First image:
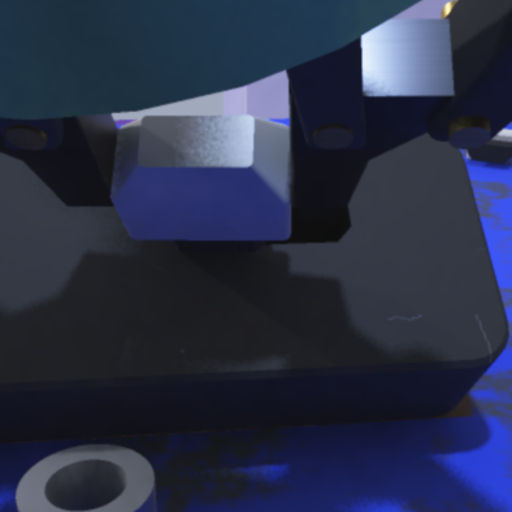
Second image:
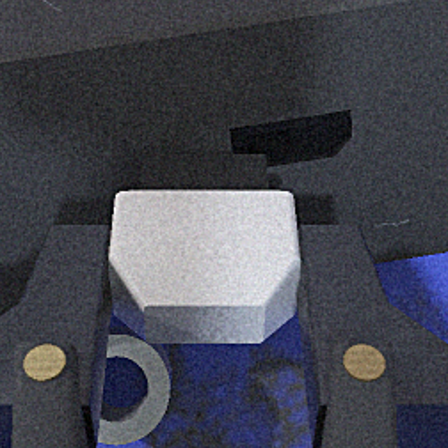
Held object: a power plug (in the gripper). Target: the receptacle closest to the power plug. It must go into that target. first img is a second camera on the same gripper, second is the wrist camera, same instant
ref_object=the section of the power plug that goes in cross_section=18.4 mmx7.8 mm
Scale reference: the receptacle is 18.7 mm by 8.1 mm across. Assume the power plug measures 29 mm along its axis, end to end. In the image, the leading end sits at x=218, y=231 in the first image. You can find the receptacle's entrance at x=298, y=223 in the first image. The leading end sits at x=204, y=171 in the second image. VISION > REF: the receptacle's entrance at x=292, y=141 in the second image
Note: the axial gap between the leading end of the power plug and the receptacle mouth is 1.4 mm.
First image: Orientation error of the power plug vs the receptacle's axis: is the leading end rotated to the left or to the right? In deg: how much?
Right, 5.5°

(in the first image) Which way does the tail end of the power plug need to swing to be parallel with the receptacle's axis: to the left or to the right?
Right

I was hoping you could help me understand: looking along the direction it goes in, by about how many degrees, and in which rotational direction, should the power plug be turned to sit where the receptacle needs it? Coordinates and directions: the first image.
6.2° counterclockwise

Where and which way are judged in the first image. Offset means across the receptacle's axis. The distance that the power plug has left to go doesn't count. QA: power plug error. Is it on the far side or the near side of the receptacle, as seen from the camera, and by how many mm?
Near side, 4.4 mm

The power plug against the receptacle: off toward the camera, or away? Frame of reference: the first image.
toward the camera

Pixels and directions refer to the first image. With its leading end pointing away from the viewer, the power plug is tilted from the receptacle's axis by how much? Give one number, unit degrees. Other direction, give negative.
9.5

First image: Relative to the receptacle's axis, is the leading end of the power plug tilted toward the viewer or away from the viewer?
Away
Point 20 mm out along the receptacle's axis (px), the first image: x=312, y=148
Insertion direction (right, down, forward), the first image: [-0.06, 0.47, 0.88]
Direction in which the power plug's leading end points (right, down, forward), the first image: [0.05, 0.33, 0.94]
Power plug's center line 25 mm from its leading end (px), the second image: x=204, y=302
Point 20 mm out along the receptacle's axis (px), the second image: x=321, y=219
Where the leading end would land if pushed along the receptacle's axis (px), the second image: x=203, y=166
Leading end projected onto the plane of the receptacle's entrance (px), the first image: x=218, y=236

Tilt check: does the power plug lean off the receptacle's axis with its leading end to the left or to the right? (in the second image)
Right

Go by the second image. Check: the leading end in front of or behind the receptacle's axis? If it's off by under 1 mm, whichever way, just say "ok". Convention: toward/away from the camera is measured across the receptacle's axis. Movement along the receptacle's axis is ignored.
ok

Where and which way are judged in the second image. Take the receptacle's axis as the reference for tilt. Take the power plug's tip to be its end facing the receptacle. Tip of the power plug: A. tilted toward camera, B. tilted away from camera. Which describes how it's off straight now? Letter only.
A

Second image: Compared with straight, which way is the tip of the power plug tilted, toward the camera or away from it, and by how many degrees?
Toward the camera, 7.4°
